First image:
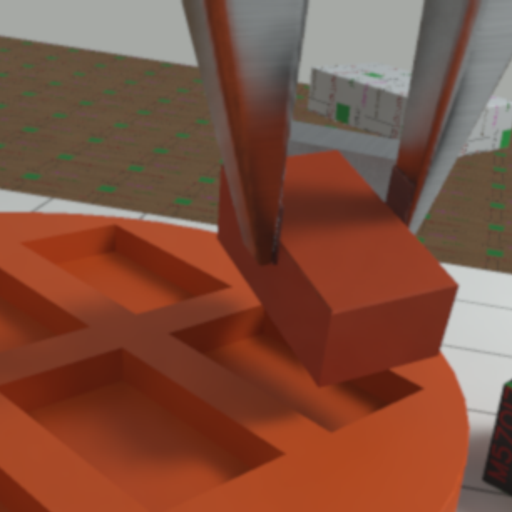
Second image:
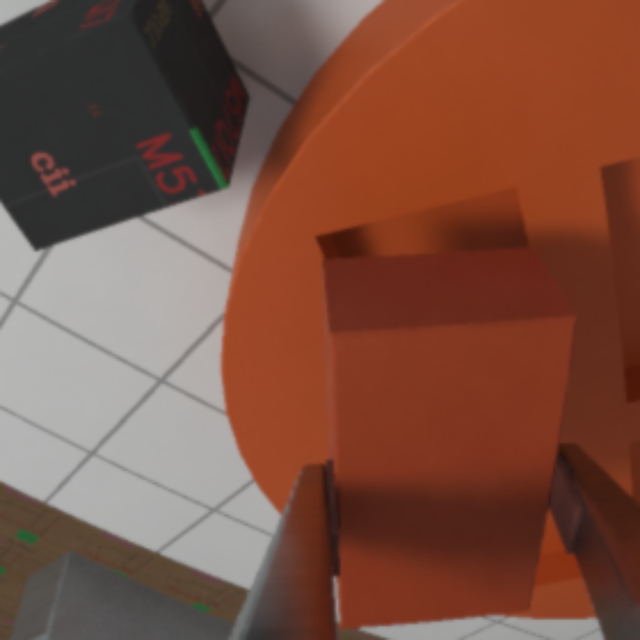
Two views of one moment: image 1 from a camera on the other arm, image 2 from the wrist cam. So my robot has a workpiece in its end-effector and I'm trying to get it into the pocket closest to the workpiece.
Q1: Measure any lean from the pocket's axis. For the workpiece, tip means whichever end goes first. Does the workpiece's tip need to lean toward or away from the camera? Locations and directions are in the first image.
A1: It needs to lean toward the camera.
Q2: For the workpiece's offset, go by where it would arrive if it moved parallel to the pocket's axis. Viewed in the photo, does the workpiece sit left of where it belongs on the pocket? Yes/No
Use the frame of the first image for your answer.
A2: No
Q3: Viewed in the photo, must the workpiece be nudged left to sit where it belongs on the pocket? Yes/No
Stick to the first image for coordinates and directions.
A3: Yes
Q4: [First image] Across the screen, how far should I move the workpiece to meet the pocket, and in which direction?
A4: 5.9 mm to the left
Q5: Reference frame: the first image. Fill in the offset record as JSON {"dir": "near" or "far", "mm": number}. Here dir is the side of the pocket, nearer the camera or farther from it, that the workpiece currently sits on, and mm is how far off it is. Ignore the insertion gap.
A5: {"dir": "far", "mm": 3.0}
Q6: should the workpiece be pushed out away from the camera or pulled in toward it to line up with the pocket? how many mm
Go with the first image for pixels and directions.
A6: pulled in toward the camera, 3.0 mm
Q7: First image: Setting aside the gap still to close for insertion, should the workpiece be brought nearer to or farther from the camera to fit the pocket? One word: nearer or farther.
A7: nearer
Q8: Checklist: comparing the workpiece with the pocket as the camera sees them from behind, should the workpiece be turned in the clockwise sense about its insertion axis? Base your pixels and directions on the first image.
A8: No
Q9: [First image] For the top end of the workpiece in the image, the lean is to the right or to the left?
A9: right
